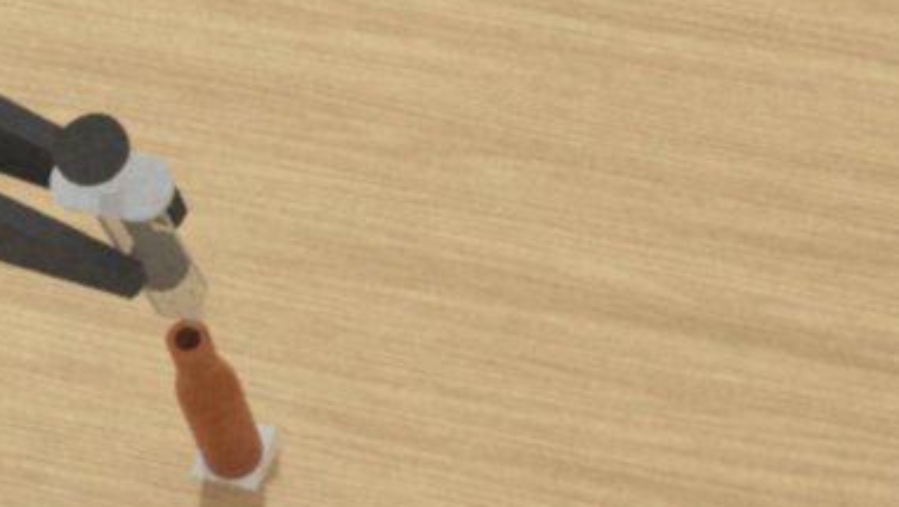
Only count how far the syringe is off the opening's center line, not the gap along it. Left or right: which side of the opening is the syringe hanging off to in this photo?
right
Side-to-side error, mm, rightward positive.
3.0 mm
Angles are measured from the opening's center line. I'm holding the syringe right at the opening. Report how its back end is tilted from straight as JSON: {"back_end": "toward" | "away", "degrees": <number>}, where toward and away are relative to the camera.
{"back_end": "away", "degrees": 2}
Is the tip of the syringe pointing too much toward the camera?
Yes
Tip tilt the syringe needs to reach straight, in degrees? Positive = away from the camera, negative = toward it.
+2°
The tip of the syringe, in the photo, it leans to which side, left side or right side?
right
